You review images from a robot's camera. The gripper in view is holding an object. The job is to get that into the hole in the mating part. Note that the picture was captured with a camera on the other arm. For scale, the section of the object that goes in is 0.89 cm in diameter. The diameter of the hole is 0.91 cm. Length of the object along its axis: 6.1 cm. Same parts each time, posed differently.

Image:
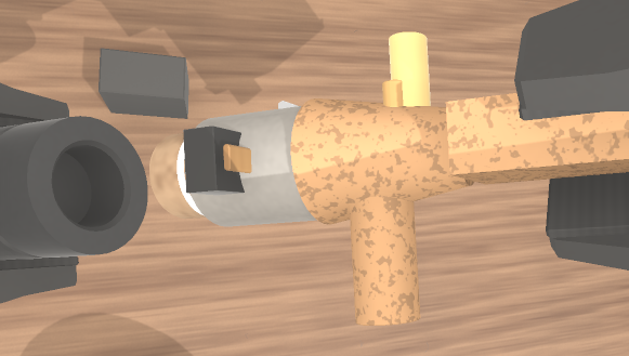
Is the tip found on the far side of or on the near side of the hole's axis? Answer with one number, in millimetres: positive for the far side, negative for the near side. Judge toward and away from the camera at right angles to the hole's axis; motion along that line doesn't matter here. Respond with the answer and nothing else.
0

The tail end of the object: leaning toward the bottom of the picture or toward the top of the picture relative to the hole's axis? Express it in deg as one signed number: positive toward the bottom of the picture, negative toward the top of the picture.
0.0

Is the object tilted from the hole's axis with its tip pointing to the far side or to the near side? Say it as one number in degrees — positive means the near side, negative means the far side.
0.0

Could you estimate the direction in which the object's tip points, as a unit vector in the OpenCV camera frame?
[-0.96, 0.06, 0.29]

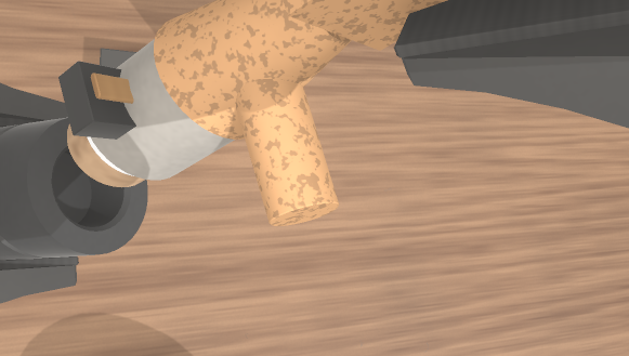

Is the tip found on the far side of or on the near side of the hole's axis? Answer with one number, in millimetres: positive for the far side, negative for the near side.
-1

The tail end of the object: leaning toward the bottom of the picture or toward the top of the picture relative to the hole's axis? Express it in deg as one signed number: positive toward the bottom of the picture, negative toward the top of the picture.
-17.6

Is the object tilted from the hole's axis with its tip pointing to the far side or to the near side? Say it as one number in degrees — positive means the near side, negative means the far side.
-8.1

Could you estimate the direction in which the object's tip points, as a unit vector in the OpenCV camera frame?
[-0.83, 0.33, 0.44]

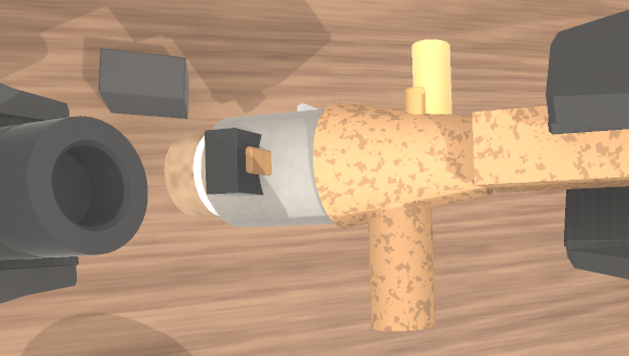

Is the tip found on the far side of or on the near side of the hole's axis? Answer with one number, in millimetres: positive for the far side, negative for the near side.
0

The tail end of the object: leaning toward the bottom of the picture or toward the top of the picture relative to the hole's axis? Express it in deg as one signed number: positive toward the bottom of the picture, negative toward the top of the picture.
1.8

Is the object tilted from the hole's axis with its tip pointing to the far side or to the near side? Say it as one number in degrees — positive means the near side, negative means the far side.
1.4

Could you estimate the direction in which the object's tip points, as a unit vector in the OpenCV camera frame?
[-0.97, 0.03, 0.26]
